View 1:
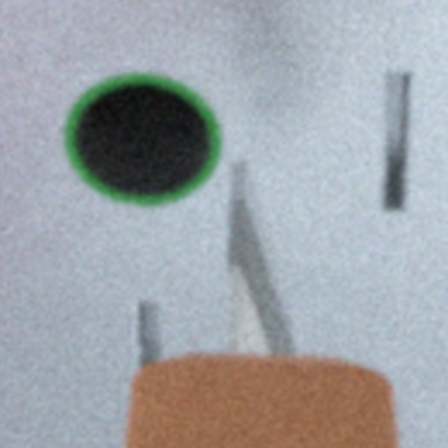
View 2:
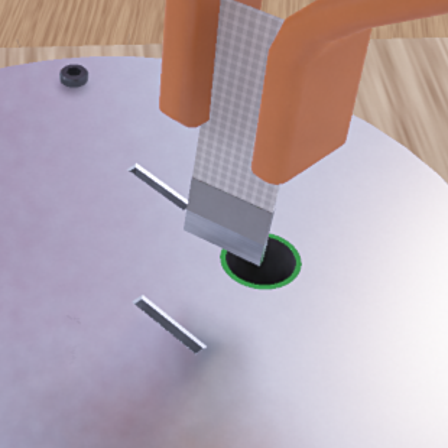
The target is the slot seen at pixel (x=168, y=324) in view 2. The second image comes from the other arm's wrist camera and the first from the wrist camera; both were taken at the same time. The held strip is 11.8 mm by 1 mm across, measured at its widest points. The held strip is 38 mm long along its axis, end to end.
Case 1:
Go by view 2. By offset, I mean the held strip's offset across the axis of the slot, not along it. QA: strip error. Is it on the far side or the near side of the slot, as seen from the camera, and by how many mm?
Far side, 7.8 mm
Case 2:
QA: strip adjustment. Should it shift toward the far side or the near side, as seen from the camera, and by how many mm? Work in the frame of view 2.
Near side, 7.8 mm
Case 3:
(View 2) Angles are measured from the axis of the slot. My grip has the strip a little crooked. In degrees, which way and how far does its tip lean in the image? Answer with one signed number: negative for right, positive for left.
2°
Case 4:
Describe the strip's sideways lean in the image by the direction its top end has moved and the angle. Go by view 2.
Right, 2°
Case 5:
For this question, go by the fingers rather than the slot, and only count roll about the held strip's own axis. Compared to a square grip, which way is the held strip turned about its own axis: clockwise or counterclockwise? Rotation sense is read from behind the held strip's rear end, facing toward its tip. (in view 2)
counterclockwise
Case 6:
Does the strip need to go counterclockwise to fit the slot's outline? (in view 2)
No
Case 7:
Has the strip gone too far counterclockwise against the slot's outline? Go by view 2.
Yes
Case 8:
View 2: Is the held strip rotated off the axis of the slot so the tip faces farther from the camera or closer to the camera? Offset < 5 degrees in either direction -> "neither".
neither
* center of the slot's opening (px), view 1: [397, 146]
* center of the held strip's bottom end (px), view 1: [262, 232]
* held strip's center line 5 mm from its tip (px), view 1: [262, 285]
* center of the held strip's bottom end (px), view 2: [222, 245]
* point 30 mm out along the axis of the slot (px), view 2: [183, 158]
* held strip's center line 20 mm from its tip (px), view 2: [244, 135]
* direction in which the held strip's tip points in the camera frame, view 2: [-0.03, 0.64, 0.77]
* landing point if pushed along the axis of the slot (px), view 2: [216, 288]
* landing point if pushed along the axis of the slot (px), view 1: [263, 146]
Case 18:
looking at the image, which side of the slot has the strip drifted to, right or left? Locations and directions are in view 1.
left
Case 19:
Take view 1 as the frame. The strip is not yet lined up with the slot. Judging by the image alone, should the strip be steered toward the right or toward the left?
Toward the right
